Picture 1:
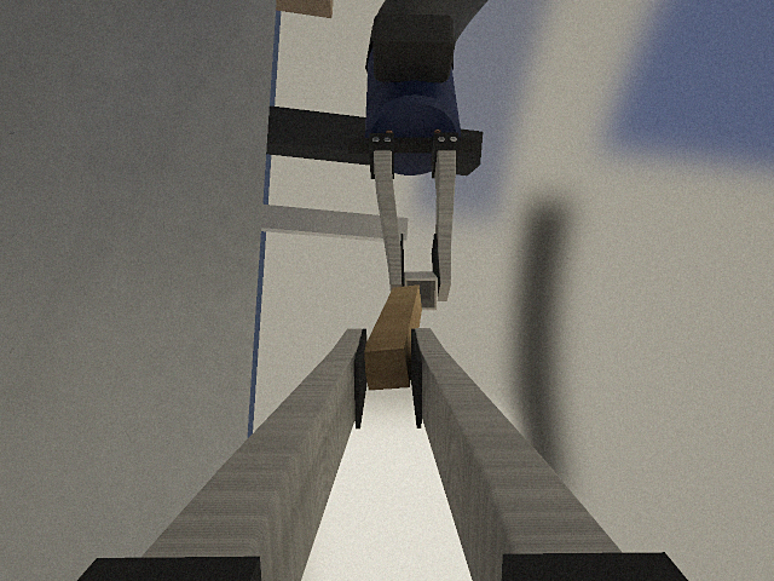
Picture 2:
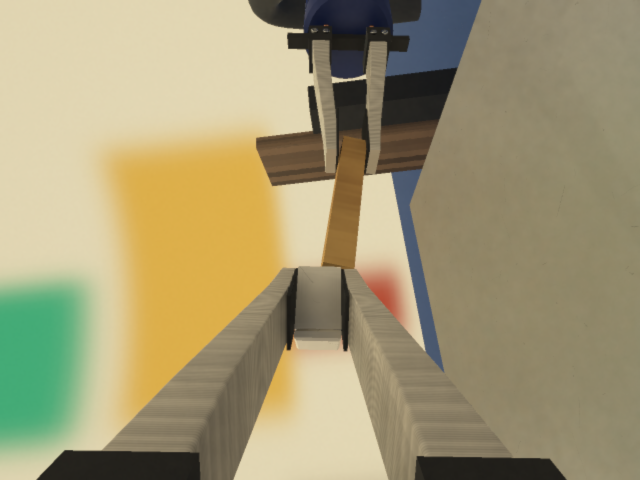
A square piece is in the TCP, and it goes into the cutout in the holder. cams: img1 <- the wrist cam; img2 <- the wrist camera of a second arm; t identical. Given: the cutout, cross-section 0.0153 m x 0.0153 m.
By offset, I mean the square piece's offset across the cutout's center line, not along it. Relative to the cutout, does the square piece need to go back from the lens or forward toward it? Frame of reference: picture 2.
Forward toward the lens, 2 mm.
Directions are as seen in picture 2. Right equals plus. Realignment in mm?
-8 mm
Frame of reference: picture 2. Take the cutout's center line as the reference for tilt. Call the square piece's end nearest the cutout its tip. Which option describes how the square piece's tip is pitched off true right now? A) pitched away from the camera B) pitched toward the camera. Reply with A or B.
B
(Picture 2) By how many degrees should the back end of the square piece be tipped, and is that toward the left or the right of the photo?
6.8°, toward the left.
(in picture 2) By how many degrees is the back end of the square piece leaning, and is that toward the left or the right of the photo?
6.8°, toward the right.
